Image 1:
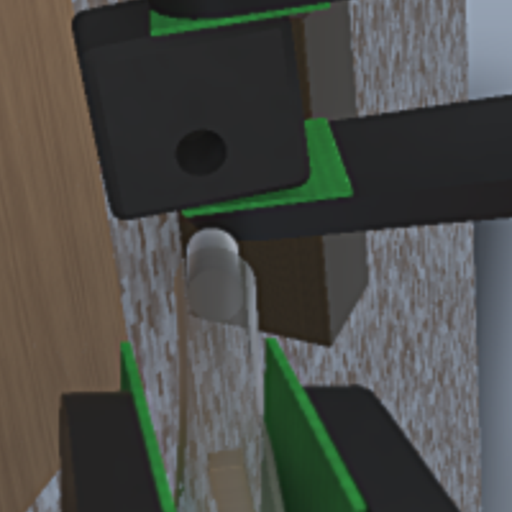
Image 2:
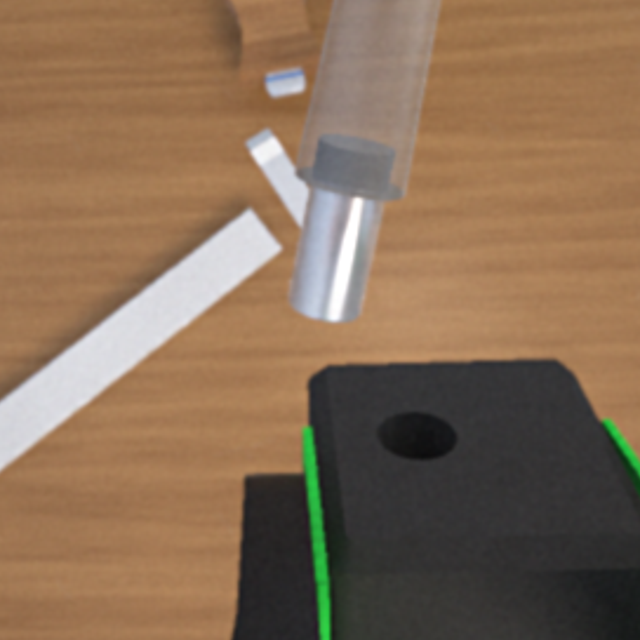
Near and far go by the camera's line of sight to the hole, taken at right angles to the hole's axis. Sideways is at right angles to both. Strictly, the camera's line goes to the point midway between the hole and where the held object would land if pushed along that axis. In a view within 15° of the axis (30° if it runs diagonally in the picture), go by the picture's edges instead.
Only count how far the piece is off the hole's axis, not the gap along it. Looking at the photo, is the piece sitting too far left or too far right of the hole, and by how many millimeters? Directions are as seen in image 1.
Too far left, 3.1 mm

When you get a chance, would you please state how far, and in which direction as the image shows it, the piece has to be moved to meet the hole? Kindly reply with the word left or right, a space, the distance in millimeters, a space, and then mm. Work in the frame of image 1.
right 3.1 mm

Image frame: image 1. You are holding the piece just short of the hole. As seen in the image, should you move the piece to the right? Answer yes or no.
Yes

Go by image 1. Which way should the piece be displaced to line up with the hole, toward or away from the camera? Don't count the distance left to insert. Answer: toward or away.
toward

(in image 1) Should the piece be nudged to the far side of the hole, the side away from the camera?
No

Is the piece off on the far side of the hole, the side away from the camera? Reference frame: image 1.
Yes

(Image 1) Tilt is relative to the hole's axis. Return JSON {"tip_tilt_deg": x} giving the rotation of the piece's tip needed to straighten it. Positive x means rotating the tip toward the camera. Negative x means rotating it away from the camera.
{"tip_tilt_deg": 13}

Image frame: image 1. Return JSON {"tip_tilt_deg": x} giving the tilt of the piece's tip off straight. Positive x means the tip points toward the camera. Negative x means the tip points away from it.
{"tip_tilt_deg": -13}

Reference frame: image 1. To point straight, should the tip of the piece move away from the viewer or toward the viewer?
toward

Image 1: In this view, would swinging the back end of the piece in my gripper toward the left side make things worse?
Yes

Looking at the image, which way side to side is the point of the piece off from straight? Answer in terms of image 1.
Right

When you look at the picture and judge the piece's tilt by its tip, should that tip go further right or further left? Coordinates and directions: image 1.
The tip should go further left.
